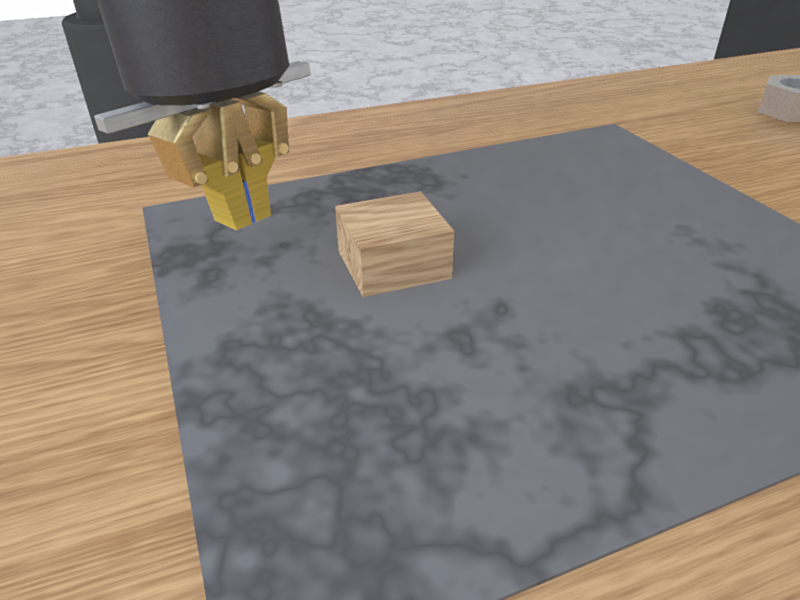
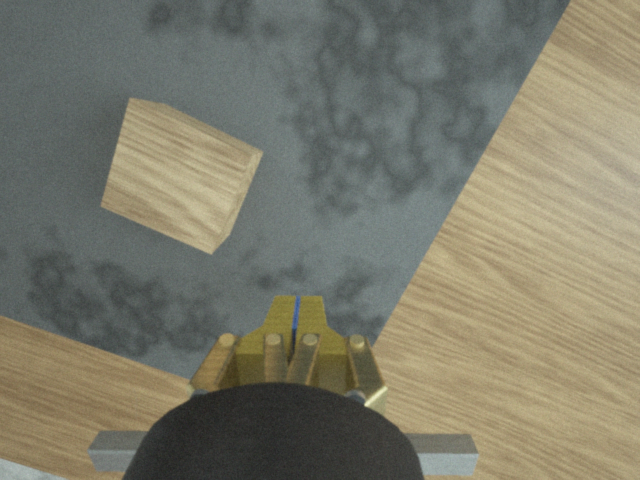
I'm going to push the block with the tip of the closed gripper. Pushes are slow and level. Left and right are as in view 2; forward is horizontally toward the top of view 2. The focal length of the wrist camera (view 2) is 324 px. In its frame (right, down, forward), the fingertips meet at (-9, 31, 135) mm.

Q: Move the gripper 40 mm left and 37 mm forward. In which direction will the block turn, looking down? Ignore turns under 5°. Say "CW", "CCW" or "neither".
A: CW

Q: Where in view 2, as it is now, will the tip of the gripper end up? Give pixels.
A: (192, 229)

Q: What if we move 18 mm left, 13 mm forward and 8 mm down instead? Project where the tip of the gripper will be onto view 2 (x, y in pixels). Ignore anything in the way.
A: (256, 278)

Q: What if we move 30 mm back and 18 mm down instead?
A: (302, 348)
